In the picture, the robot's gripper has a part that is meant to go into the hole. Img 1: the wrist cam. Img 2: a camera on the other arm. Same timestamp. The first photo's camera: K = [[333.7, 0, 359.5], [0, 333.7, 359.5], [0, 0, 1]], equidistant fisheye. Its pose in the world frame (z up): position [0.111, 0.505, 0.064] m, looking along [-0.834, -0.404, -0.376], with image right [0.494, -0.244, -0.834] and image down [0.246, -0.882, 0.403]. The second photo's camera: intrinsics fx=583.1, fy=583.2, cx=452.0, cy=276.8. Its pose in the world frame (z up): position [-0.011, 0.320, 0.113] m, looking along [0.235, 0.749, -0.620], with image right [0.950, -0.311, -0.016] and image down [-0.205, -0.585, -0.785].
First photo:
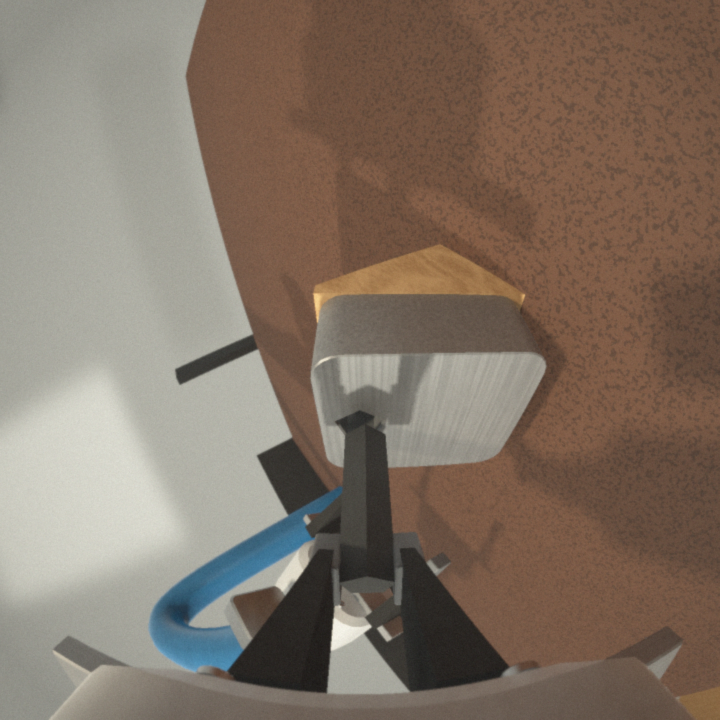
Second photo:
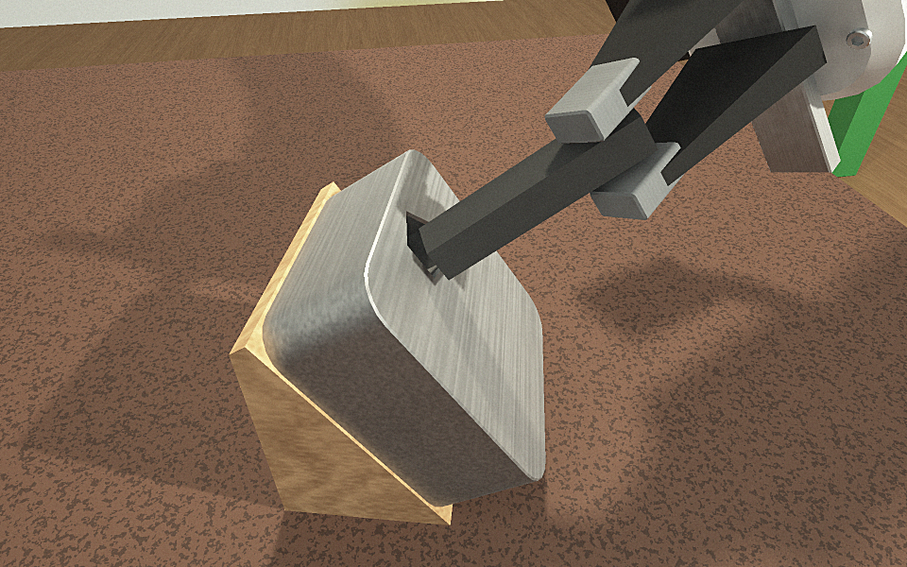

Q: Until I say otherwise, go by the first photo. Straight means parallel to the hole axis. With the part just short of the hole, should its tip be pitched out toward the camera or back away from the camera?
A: Out toward the camera
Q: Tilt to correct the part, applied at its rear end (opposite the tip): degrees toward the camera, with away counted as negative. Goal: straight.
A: -13°
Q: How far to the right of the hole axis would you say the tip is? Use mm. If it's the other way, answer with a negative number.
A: 1.7
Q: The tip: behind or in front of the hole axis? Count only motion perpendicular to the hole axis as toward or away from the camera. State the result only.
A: Behind
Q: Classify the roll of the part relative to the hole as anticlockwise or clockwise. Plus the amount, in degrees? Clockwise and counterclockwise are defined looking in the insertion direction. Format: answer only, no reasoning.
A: 0 deg
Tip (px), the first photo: (365, 439)
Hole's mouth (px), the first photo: (360, 425)
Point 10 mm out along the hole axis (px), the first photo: (360, 450)
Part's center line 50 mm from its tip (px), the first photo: (367, 569)
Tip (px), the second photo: (436, 254)
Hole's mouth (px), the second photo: (425, 243)
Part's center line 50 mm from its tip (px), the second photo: (619, 137)
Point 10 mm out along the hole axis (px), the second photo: (458, 226)
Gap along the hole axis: 2.8 mm
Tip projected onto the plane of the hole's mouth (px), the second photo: (427, 259)
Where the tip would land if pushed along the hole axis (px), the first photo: (365, 432)
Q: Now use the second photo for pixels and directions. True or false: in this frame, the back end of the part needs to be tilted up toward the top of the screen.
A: False
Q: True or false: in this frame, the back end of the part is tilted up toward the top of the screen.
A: True
